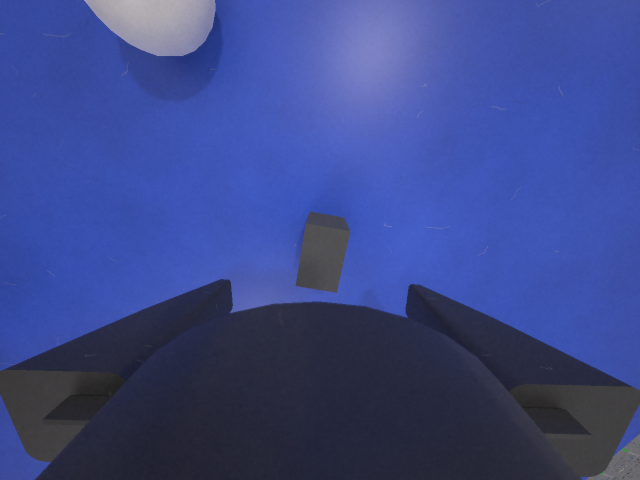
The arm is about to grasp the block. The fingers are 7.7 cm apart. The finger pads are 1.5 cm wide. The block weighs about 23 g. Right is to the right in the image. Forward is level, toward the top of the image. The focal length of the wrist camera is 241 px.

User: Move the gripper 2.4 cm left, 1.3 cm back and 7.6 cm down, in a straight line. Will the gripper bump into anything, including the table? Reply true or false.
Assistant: true

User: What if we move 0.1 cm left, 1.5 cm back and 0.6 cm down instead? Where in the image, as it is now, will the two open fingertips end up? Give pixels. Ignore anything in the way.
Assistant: (236, 314) and (396, 319)

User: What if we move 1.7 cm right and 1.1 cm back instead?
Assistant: (271, 316) and (441, 321)

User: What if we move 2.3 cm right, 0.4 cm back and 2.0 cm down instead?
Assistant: (289, 282) and (436, 286)
